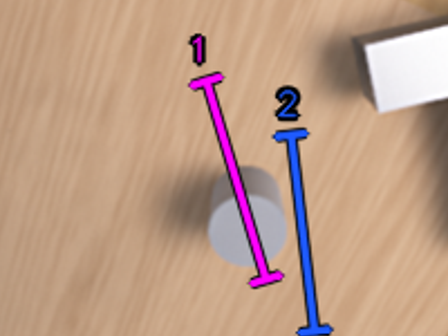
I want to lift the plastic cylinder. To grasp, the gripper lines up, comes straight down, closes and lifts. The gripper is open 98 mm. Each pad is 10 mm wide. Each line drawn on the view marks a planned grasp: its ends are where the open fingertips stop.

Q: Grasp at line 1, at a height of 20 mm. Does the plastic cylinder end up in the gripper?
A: Yes.
